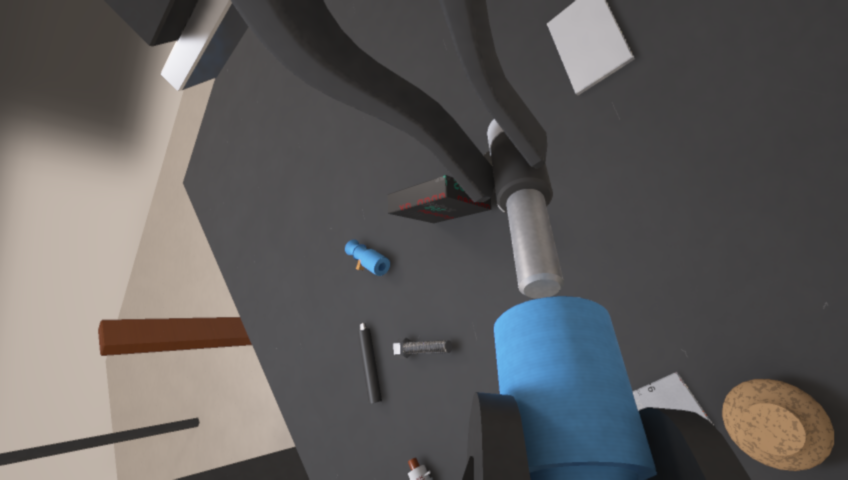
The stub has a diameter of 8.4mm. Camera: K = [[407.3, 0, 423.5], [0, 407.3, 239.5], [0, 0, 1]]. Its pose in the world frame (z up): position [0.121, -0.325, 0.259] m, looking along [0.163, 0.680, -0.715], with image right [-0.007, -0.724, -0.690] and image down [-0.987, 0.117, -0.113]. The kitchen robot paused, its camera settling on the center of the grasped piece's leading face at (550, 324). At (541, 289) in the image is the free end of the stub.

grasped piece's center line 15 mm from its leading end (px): (567, 417)
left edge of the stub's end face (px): (523, 291)
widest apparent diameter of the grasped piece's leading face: 116 px
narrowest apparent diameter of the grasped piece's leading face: 52 px
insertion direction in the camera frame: [0.02, -0.77, 0.64]
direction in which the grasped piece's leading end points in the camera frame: [0.02, -0.77, 0.64]
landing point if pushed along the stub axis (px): (541, 279)

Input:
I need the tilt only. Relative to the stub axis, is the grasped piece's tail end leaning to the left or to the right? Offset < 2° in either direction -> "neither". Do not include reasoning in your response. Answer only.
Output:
neither

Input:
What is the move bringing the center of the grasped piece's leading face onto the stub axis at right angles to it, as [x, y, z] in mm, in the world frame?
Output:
[-1.7, 1.4, -2.6]

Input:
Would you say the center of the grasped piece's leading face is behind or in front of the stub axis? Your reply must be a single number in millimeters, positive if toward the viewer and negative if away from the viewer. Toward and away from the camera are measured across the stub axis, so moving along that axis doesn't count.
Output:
+3

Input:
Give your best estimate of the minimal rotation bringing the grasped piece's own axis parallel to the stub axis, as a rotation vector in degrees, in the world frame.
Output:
[0, 0, 0]
